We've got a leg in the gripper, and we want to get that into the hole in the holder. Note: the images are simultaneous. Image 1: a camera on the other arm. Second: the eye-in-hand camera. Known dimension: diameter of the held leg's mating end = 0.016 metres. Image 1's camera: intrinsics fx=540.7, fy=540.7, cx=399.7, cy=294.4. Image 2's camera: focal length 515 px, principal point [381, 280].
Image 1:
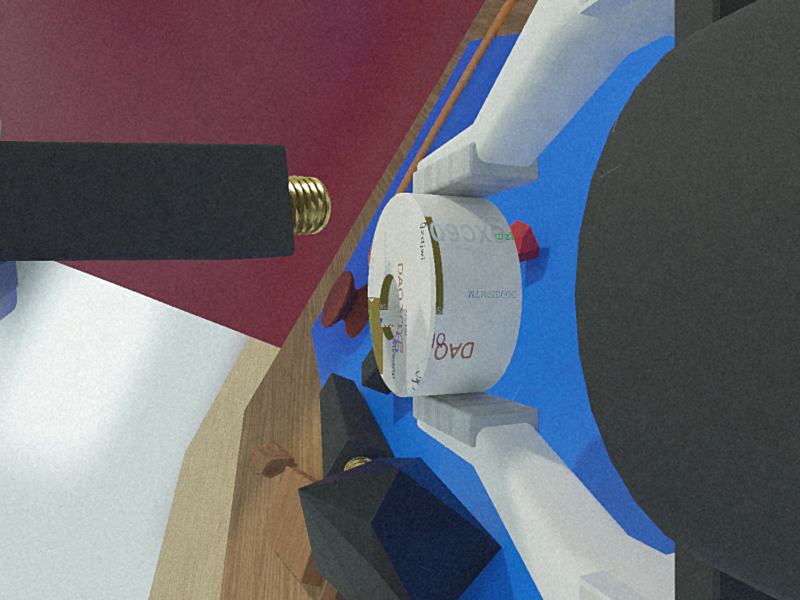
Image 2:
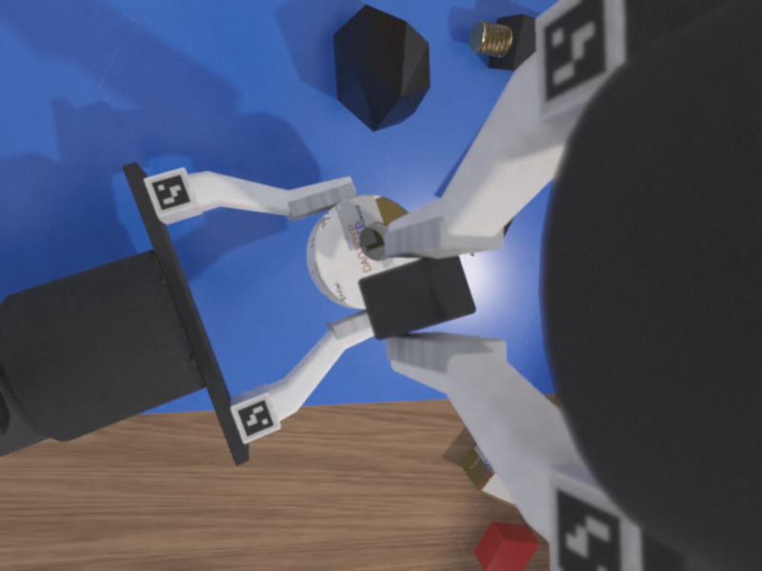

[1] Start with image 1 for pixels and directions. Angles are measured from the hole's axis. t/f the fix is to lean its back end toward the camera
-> false
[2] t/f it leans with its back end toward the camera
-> true
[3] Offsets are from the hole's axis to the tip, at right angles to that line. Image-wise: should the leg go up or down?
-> Down
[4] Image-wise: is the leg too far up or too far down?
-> Too far up
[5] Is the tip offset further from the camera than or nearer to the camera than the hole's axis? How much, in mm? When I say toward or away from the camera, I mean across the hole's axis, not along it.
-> Further, 15 mm
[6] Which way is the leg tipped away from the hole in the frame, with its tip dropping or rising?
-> rising
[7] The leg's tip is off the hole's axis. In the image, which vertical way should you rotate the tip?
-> Down
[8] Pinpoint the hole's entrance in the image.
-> [389, 307]
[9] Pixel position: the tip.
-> [313, 205]
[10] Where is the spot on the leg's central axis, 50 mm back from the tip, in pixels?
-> [126, 205]
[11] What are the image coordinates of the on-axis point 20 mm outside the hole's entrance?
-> [313, 307]
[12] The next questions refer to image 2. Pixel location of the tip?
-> [440, 288]
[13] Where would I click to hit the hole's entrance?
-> [378, 241]
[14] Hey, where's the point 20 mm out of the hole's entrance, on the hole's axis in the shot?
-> [392, 236]
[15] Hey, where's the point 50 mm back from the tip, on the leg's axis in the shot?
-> [423, 293]
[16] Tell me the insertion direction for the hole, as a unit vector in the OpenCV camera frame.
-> [-0.30, 0.04, 0.95]
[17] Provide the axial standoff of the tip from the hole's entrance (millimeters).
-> 18 mm
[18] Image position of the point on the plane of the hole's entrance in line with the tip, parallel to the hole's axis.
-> [424, 289]
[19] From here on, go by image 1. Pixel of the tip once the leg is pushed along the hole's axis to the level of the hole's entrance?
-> [374, 209]
